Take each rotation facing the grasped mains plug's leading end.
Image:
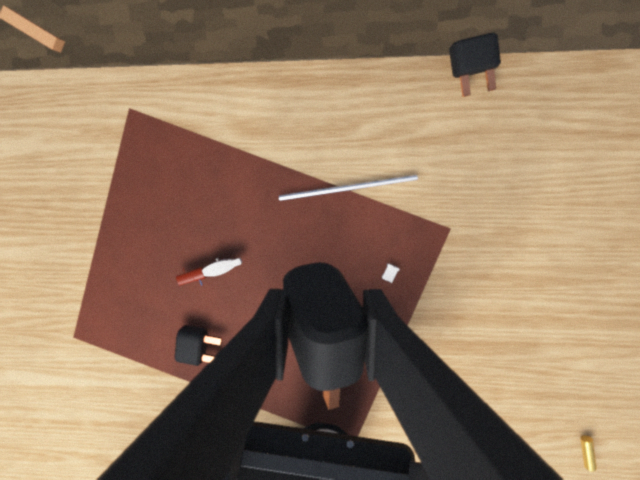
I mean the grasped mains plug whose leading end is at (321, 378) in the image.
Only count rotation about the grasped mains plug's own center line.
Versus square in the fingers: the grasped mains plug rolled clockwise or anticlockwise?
clockwise
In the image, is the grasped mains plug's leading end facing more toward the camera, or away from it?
away
